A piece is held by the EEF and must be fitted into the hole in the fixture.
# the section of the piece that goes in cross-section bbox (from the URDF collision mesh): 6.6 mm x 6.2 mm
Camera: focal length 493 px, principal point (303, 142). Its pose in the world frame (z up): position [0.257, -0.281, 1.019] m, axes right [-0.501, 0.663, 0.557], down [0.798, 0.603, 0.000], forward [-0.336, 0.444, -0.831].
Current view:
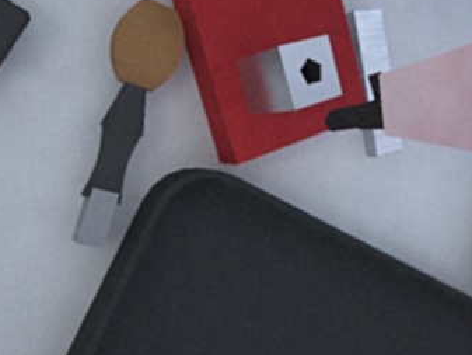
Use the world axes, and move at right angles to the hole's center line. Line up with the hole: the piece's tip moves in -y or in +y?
-y
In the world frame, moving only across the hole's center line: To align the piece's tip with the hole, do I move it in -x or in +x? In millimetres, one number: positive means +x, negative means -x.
-8.0
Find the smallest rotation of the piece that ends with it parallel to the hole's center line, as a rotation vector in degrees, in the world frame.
[-5, 0, 0]
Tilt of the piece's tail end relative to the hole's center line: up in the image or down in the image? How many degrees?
up, 4°
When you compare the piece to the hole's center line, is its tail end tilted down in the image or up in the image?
up
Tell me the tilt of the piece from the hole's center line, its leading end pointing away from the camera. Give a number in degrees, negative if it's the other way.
+3
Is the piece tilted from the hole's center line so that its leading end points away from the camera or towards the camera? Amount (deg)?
away, 3°
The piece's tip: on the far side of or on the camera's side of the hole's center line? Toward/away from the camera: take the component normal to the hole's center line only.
far side
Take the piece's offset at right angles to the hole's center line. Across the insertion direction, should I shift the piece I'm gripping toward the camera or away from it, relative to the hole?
I should shift it toward the camera.
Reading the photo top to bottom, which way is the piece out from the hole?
Toward the bottom
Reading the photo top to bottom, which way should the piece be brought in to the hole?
Toward the top
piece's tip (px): (332, 121)
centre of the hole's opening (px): (311, 71)
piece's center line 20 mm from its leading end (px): (374, 114)
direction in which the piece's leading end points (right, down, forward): [-0.50, 0.06, 0.87]
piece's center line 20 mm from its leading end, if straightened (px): (378, 118)
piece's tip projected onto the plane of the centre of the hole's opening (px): (328, 121)
